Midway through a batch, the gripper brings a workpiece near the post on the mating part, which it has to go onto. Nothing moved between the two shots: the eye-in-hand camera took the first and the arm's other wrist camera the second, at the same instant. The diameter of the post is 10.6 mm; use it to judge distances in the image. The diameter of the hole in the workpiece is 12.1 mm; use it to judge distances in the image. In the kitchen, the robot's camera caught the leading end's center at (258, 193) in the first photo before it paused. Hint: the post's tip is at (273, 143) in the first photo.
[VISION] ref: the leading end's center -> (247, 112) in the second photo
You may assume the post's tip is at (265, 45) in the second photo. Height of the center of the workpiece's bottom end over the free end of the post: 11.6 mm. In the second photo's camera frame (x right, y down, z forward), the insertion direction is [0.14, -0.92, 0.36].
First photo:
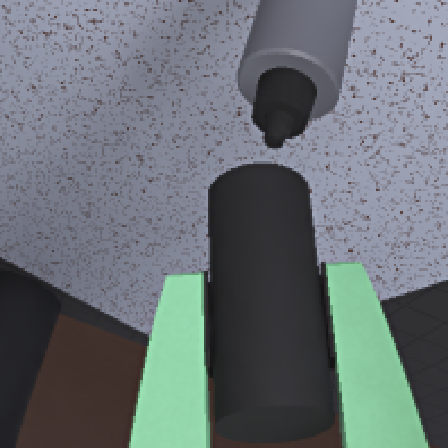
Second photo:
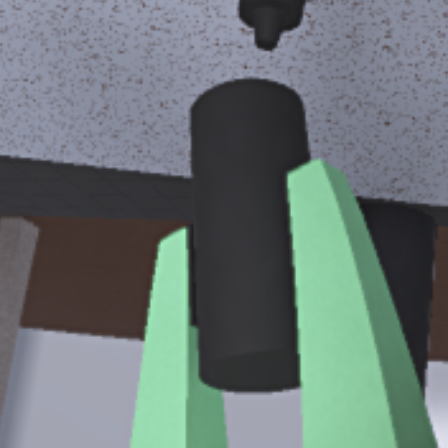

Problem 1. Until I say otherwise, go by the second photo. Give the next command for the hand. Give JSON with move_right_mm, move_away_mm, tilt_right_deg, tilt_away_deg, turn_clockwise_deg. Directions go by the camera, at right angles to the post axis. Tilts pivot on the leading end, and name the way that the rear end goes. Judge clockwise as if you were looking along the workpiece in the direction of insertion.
{"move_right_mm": 1.3, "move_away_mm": 1.3, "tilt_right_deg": -10, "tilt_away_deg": 12, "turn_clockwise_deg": 0}
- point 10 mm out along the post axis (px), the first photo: (260, 191)
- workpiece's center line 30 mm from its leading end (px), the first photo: (271, 375)
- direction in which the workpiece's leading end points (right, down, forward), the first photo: [-0.05, -0.84, 0.54]
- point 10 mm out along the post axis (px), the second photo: (257, 107)
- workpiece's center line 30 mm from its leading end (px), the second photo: (262, 316)
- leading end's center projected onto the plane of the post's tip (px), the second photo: (257, 39)
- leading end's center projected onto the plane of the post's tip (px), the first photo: (273, 135)

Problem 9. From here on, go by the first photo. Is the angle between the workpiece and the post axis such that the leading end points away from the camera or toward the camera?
away

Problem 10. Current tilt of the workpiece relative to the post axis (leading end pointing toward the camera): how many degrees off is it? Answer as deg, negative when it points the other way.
-3
